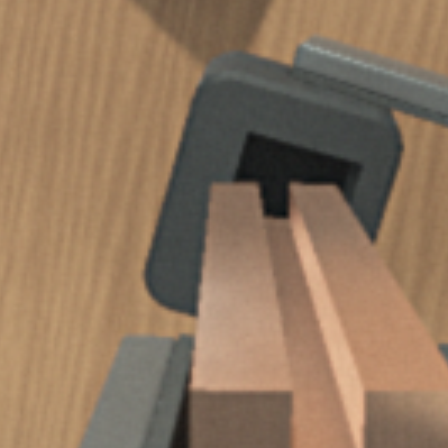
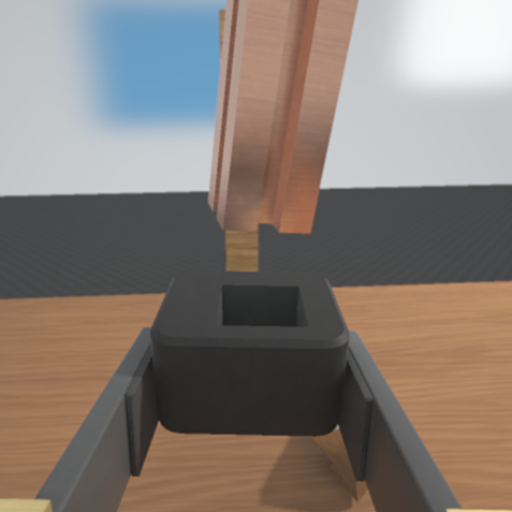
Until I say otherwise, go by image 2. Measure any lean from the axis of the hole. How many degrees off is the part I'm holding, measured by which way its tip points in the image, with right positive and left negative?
-7°
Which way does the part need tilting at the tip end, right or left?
Right
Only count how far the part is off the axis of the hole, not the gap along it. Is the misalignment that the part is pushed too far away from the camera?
Yes
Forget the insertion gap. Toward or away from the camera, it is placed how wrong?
Too far away from the camera
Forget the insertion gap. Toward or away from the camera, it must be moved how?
Toward the camera
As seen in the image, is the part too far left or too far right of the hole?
Too far left
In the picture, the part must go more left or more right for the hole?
More right
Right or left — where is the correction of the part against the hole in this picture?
Right
